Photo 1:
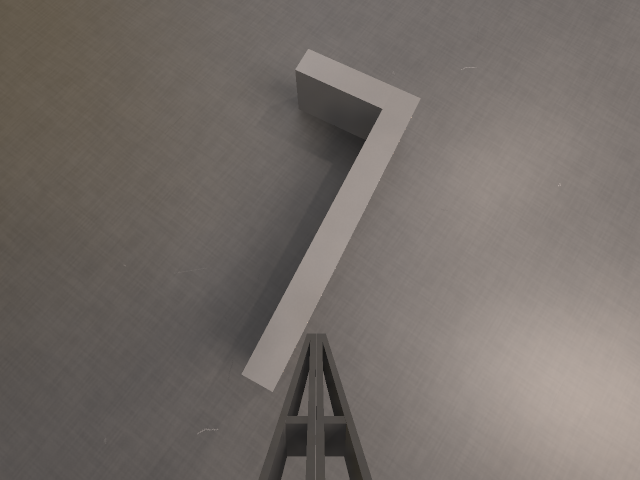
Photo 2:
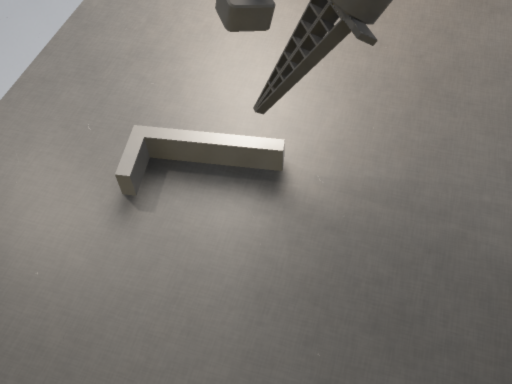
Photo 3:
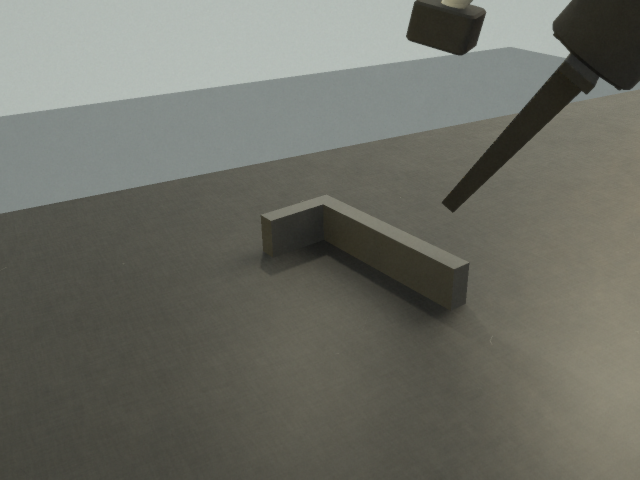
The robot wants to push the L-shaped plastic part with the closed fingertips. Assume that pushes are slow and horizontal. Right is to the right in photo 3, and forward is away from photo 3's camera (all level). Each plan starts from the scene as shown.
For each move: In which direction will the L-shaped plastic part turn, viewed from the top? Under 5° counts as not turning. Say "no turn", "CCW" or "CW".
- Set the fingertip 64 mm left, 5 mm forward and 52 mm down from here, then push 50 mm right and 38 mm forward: CCW
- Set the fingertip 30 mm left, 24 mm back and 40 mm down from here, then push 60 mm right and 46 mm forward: CCW
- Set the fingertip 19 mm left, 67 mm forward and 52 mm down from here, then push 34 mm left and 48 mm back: CW
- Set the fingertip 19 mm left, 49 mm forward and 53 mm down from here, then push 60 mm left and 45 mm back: CW
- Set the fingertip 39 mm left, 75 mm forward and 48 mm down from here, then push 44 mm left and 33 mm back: CCW
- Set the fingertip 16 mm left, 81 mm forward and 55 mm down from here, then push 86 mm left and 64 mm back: CCW
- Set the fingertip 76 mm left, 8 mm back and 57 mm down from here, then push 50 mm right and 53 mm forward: CCW
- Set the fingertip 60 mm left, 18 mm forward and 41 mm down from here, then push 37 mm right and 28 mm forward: CCW
